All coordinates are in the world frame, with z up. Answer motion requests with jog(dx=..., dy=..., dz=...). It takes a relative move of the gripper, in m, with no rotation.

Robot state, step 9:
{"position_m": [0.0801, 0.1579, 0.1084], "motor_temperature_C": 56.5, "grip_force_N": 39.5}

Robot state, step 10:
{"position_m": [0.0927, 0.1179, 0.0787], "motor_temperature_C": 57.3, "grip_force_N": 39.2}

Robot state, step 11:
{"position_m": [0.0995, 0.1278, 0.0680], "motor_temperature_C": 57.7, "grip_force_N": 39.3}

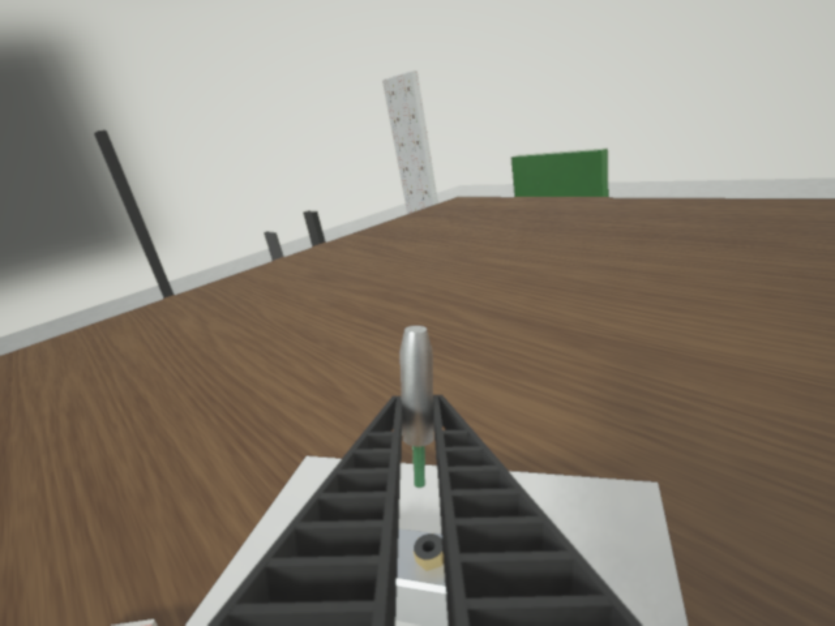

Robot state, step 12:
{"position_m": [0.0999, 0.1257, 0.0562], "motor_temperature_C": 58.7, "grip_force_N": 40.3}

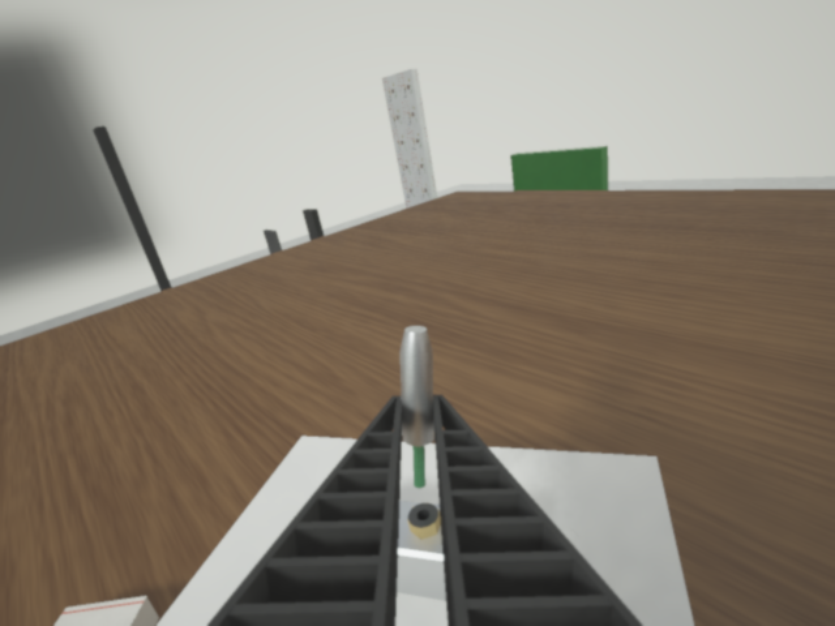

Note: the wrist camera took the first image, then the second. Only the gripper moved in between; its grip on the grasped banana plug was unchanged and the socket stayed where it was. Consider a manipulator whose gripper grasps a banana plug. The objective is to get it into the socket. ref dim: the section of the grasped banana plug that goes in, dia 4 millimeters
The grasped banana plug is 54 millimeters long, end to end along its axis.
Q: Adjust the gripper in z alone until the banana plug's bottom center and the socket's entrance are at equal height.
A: jog(dx=0.0000, dy=0.0000, dz=-0.0066)

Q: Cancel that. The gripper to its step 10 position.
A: jog(dx=-0.0072, dy=-0.0078, dz=0.0225)
